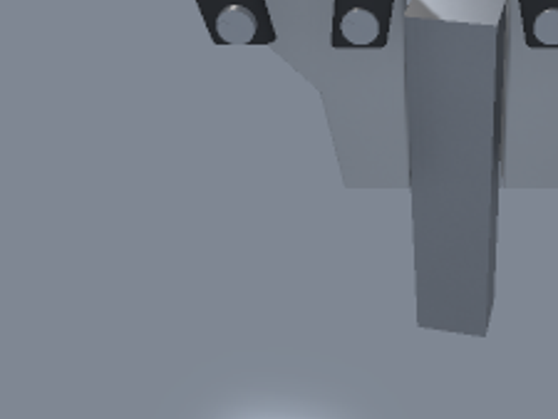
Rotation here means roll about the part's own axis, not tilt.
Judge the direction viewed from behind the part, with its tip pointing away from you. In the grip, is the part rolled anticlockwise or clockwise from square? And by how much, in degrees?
12 degrees clockwise
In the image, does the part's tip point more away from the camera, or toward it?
Away
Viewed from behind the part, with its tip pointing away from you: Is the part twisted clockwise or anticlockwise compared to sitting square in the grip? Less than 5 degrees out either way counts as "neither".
Clockwise
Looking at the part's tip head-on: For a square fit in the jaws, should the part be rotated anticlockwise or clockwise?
Clockwise
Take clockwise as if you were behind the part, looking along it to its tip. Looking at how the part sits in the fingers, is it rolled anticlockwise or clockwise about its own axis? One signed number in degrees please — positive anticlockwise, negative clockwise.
-12
